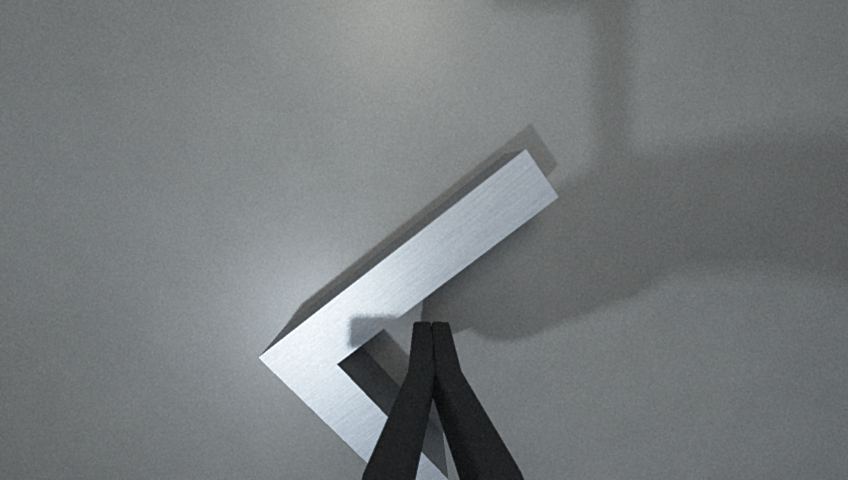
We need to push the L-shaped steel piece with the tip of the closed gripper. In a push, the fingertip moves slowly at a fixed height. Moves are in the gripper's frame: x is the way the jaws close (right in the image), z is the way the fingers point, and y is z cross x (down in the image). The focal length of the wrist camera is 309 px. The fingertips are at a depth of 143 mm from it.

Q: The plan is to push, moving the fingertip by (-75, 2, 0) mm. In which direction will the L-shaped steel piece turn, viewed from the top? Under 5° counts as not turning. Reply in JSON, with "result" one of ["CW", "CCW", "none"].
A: {"result": "CW"}
